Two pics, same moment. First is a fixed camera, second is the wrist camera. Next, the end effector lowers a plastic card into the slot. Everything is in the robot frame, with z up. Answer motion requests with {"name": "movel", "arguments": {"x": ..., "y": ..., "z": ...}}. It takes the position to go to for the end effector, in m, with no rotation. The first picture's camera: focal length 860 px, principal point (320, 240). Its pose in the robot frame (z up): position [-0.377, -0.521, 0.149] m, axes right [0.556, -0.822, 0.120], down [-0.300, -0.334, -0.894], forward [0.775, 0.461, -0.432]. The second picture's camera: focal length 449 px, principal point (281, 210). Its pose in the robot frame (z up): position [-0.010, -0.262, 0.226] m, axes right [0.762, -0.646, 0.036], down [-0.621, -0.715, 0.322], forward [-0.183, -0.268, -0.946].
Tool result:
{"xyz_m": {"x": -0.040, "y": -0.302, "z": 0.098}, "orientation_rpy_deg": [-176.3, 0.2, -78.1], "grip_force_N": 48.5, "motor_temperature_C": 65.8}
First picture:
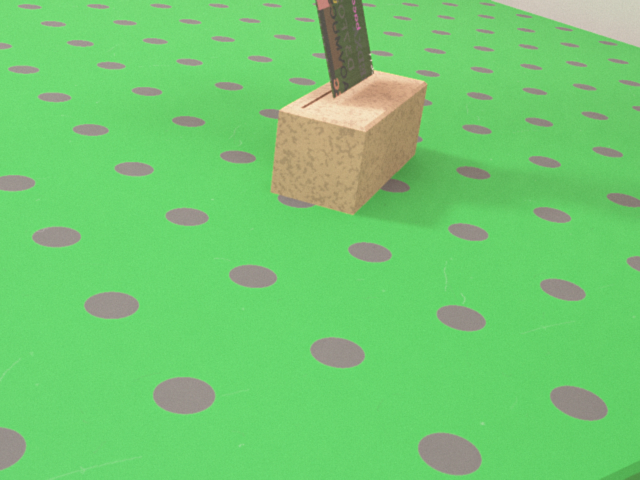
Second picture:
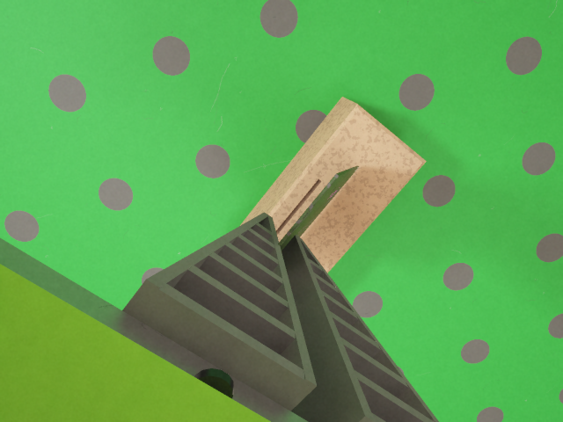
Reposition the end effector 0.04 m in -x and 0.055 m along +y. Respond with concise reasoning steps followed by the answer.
Now at {"x": -0.040, "y": -0.302, "z": 0.098}
Move by {"x": -0.040, "y": 0.055, "z": 0.000}
x: -0.040 - 0.040 = -0.080
y: -0.302 + 0.055 = -0.247
z: 0.098 + 0.000 = 0.098
=> {"name": "movel", "arguments": {"x": -0.080, "y": -0.247, "z": 0.098}}
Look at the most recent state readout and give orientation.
[-176.3, 0.2, -78.1]
